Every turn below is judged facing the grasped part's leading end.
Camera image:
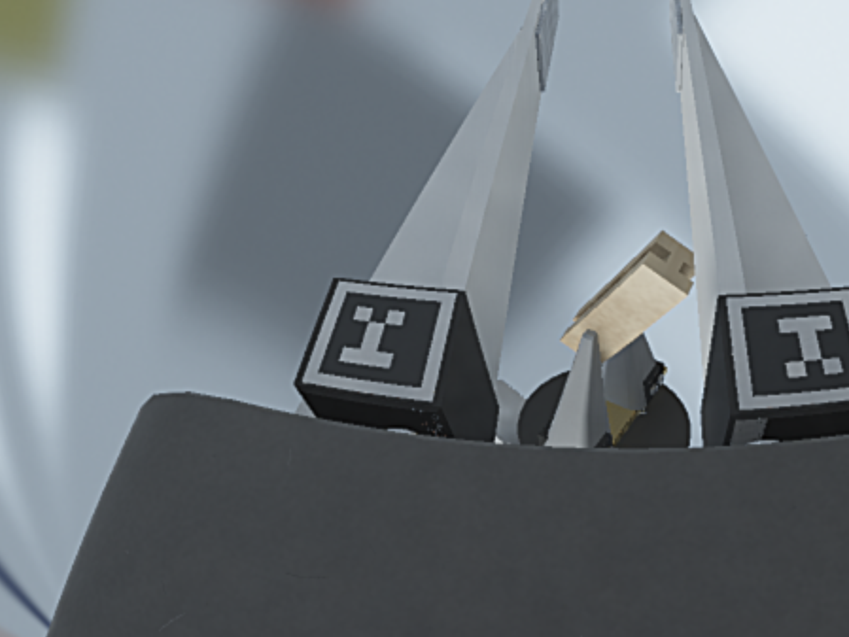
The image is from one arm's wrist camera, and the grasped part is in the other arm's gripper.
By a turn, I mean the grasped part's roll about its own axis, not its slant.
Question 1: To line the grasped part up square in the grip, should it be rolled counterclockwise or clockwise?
Clockwise

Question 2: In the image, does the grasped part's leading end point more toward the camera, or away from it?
Toward

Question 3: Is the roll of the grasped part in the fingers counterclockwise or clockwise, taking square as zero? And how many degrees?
Counterclockwise, 8°
